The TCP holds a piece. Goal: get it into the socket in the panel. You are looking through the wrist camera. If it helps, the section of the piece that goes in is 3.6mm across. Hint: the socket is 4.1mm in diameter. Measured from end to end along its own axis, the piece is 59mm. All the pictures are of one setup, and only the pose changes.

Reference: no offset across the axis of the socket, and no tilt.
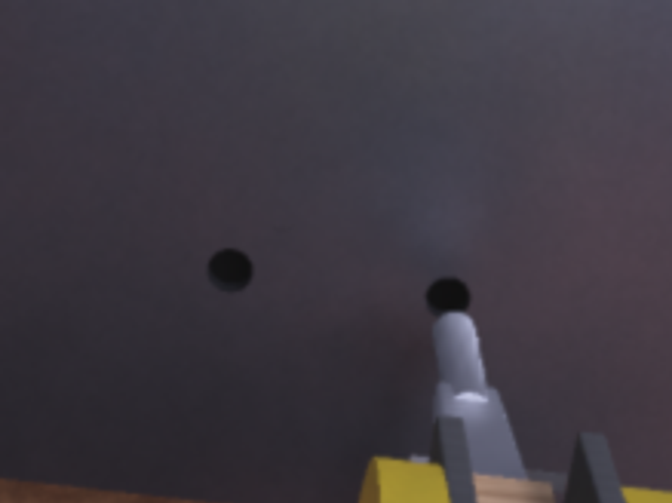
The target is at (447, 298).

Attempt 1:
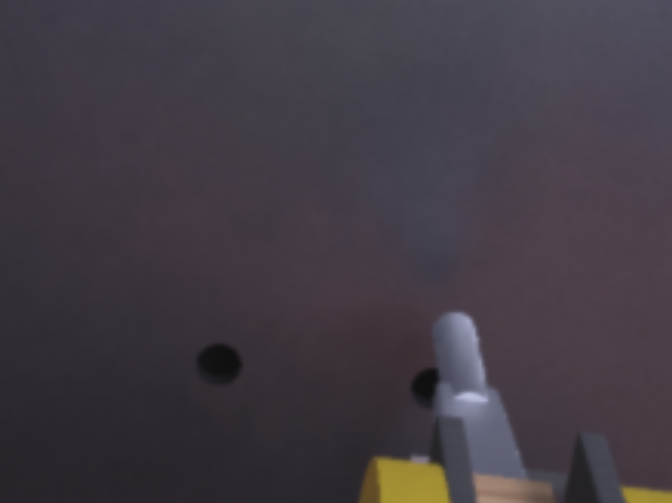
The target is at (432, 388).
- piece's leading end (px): (453, 331)

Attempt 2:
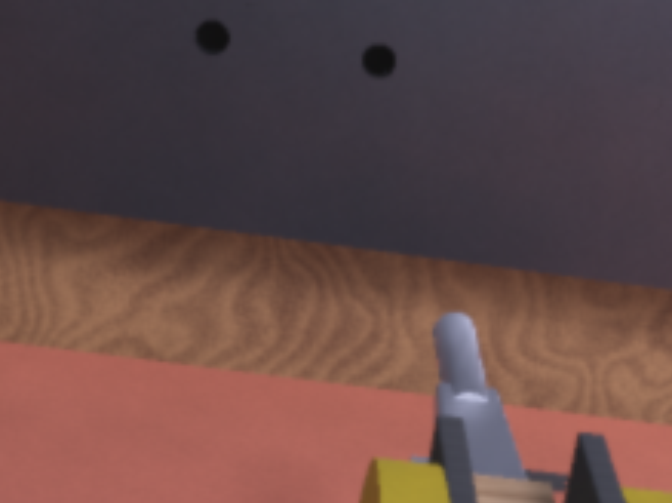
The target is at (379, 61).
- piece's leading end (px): (453, 331)

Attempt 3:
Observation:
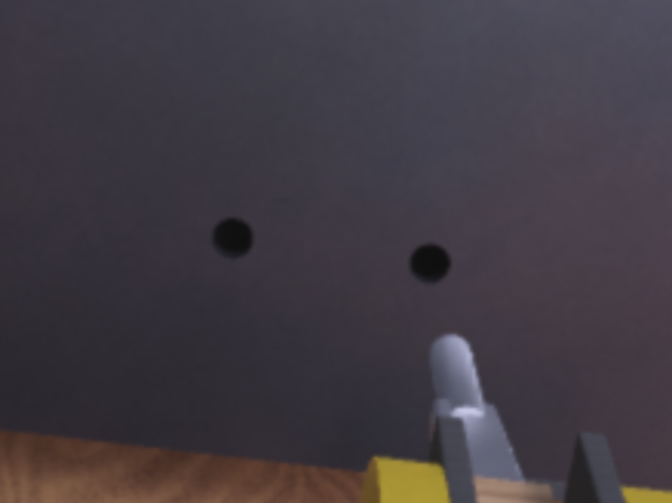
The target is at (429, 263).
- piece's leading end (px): (449, 354)
